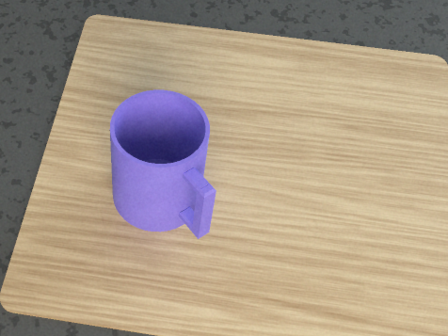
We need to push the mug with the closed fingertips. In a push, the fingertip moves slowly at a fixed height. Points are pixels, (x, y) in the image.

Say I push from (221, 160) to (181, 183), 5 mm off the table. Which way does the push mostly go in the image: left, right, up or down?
left

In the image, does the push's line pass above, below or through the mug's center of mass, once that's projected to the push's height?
Through it

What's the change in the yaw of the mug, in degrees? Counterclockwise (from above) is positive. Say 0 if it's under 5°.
0
